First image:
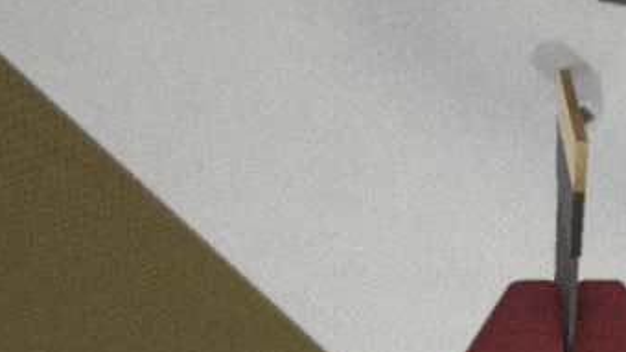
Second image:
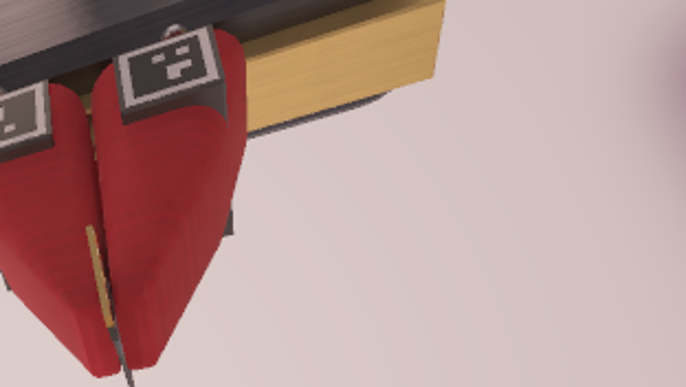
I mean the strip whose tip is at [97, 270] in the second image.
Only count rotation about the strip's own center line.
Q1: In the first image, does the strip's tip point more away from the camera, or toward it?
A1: toward

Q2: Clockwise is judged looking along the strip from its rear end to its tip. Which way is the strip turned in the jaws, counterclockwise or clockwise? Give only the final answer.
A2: clockwise

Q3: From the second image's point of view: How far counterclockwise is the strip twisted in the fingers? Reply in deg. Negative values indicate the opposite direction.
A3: 3
